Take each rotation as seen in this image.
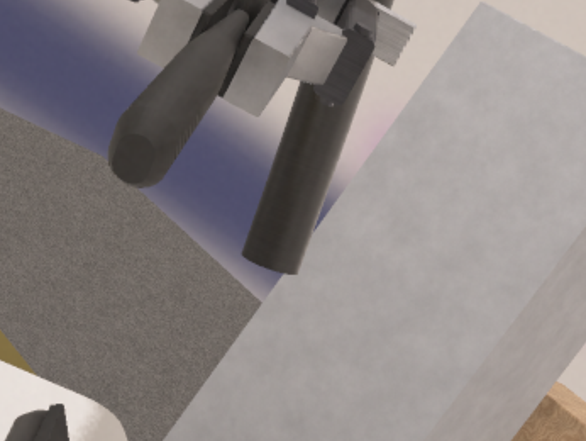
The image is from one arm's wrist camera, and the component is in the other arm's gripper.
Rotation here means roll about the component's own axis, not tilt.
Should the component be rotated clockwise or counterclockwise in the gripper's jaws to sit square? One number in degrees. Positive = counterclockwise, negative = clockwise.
-5
